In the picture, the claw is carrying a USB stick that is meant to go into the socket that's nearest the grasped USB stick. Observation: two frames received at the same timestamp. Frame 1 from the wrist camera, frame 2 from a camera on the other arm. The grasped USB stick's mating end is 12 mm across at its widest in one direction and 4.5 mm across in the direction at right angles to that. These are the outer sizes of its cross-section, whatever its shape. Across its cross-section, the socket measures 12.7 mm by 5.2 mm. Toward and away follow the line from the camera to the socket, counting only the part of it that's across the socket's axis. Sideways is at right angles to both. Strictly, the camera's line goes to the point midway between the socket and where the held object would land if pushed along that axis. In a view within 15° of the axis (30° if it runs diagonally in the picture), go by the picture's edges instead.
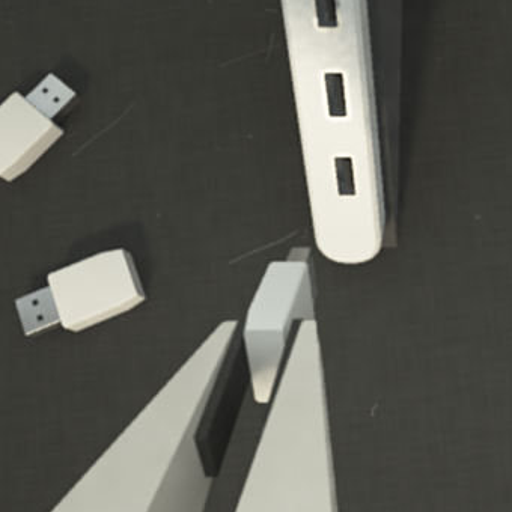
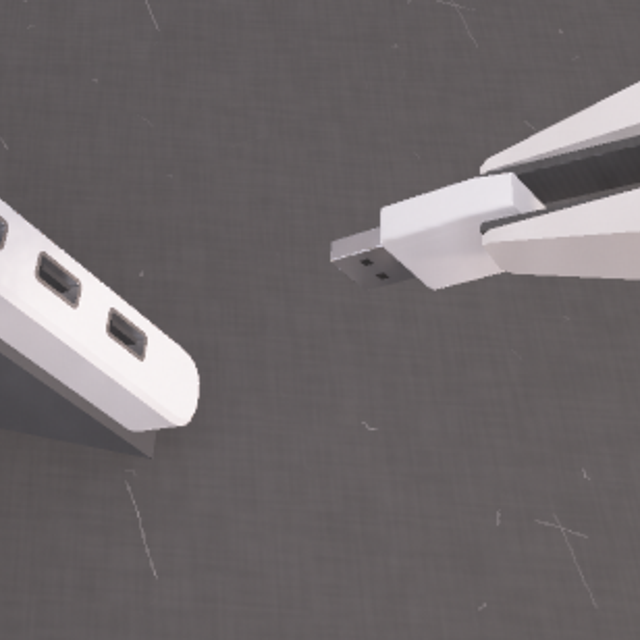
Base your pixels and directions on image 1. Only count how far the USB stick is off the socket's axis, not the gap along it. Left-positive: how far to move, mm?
-2.8 mm

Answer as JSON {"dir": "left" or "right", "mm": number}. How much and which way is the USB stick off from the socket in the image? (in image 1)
{"dir": "left", "mm": 2.8}

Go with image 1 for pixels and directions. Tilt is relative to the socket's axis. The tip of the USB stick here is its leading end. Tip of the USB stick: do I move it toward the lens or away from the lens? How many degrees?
Toward the lens, 5°

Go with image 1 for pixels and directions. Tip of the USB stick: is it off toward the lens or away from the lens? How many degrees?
Away from the lens, 5°

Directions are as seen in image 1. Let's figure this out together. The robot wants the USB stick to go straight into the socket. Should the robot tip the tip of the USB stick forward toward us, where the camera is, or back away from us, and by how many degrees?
Forward toward us, 5 degrees.

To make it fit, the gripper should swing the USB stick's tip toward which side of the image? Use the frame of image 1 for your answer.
Left

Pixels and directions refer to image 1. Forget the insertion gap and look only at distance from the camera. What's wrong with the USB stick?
Too close to the camera.

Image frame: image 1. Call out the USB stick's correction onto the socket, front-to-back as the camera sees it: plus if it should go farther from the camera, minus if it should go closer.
+7.1 mm
